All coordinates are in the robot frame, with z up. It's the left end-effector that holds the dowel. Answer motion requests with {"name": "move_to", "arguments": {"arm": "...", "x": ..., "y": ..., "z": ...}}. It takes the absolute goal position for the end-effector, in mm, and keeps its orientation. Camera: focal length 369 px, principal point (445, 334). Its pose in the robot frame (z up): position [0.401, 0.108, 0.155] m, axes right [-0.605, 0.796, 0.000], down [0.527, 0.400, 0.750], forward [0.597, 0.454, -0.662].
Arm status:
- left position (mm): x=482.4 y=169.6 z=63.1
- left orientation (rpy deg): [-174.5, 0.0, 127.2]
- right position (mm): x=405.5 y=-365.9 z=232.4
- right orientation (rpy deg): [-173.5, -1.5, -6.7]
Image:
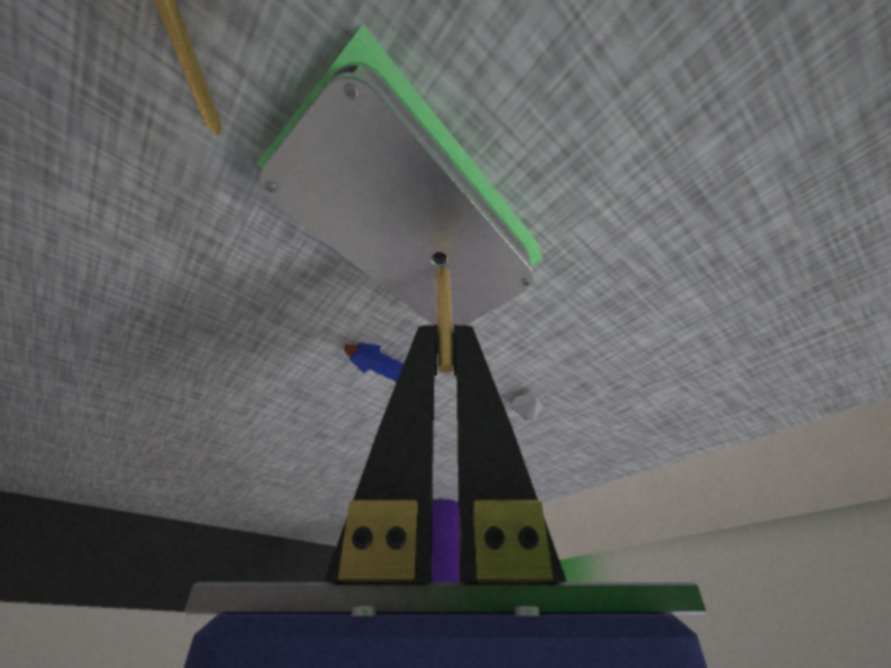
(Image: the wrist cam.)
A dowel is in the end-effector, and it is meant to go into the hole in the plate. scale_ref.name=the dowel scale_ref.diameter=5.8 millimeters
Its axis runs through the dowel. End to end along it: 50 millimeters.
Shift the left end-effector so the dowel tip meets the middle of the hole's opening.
{"name": "move_to", "arguments": {"arm": "left", "x": 480.0, "y": 166.2, "z": 62.8}}
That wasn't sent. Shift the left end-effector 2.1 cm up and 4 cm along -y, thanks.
{"name": "move_to", "arguments": {"arm": "left", "x": 482.4, "y": 129.6, "z": 84.1}}
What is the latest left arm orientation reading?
[-174.5, 0.0, 127.2]
